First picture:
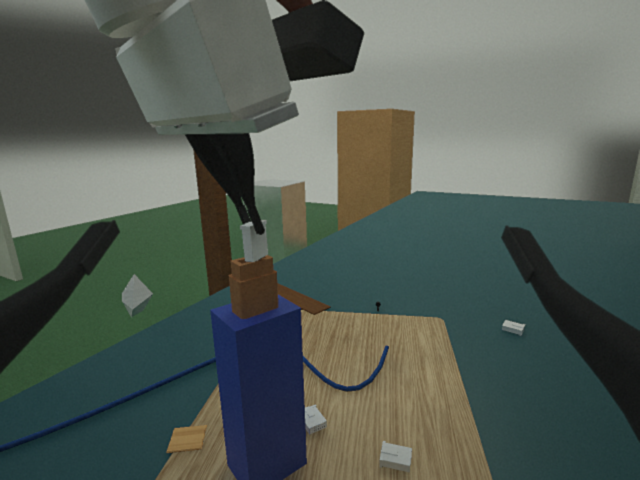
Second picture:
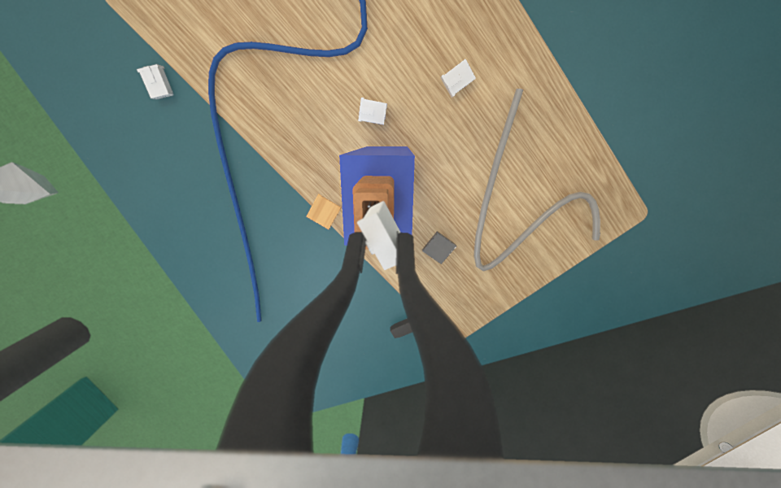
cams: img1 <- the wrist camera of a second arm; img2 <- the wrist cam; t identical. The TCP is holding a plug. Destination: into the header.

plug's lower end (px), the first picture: x=256, y=258
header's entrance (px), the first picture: x=251, y=259
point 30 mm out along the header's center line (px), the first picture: x=248, y=212
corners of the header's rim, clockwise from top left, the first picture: x=236, y=260, x=261, y=254, x=266, y=257, x=241, y=263
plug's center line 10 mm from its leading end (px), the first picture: x=255, y=242
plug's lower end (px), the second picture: x=386, y=223
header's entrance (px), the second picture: x=371, y=222
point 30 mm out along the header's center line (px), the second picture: x=362, y=249
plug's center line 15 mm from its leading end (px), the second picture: x=382, y=235
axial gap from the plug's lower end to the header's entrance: 2.3 mm
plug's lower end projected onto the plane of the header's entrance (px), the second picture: x=386, y=221
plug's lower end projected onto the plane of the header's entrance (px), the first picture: x=257, y=261

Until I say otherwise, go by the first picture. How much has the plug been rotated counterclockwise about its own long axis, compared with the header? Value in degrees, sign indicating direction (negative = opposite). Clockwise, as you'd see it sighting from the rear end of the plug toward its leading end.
28

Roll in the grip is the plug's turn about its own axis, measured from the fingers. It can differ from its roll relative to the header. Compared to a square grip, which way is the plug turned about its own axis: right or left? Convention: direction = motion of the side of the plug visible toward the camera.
right

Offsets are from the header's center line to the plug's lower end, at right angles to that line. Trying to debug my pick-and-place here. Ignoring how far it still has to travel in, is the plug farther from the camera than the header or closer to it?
Closer

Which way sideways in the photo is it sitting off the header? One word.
right

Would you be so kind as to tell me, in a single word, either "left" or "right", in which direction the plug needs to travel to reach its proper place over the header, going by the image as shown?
left

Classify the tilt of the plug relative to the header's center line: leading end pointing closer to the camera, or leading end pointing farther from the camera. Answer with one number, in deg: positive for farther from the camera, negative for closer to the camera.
-3

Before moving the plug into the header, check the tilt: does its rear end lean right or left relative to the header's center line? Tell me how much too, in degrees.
1 degree left
